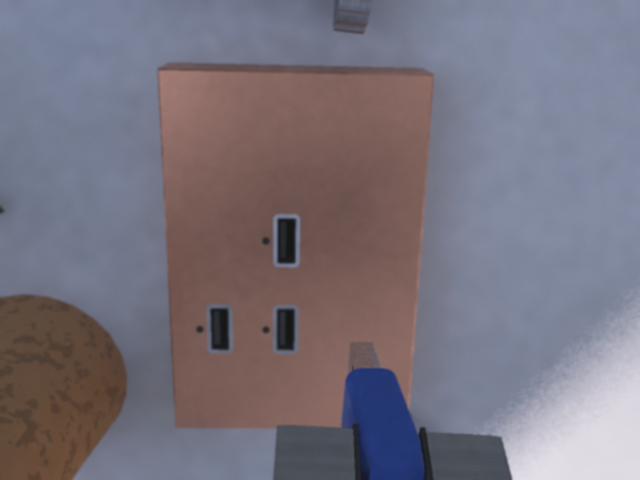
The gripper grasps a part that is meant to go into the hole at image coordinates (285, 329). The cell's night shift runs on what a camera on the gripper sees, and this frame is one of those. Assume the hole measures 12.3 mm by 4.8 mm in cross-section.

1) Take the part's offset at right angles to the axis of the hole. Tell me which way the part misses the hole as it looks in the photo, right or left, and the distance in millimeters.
Right, 16.1 millimeters
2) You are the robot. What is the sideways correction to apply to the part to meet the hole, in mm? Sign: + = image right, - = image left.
-16.1 mm
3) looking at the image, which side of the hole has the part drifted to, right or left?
right
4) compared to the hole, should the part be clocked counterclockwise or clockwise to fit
counterclockwise
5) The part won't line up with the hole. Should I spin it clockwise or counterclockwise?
Spin it 2.5° counterclockwise.
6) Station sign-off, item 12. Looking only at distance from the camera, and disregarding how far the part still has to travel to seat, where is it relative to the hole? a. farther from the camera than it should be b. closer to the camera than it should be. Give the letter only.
b
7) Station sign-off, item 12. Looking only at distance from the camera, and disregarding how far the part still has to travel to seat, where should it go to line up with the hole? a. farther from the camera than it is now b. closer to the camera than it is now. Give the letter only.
a
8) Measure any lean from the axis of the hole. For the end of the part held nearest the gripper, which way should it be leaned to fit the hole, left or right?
left
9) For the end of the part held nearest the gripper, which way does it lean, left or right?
right
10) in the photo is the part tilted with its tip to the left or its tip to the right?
left
